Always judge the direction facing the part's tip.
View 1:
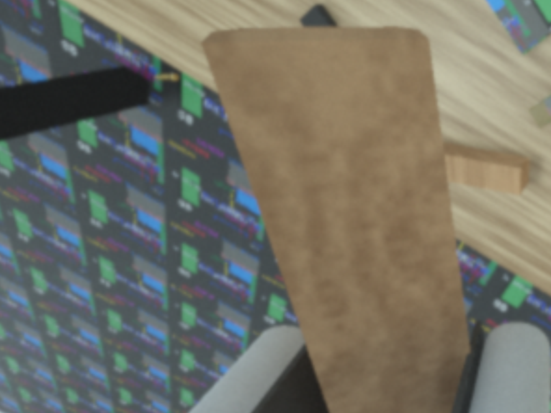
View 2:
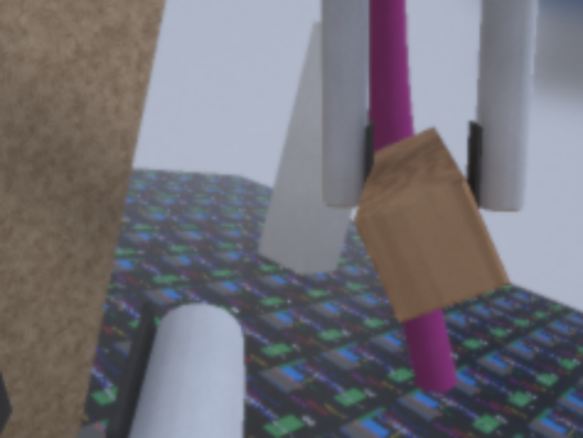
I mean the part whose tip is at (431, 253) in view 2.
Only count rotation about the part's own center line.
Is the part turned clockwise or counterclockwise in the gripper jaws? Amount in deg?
Counterclockwise, 24°
